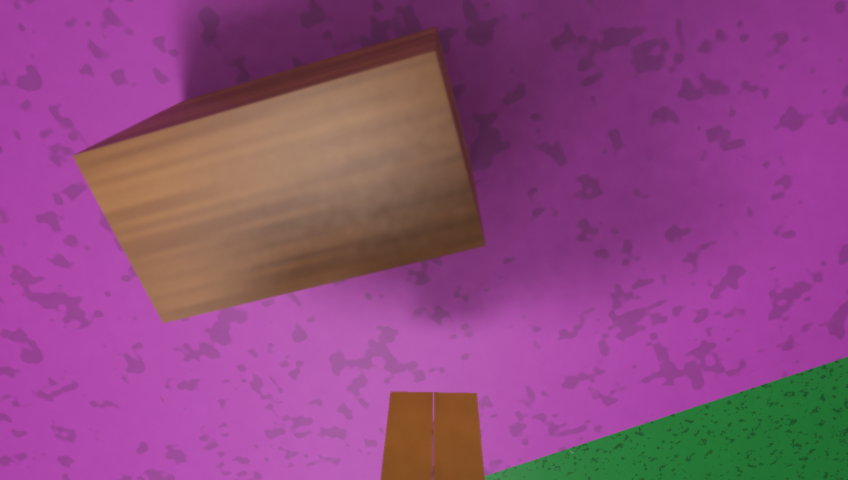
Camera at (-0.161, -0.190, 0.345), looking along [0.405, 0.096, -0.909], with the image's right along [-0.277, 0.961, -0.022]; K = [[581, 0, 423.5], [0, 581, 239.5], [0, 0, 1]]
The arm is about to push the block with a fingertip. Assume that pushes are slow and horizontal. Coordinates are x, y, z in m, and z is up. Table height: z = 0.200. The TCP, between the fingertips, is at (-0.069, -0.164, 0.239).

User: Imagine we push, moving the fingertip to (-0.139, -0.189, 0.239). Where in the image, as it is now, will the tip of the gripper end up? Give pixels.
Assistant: (409, 105)

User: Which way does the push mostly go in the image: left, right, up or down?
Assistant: up

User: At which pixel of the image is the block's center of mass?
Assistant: (311, 162)

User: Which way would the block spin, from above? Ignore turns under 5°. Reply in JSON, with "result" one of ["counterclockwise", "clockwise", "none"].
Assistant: {"result": "counterclockwise"}
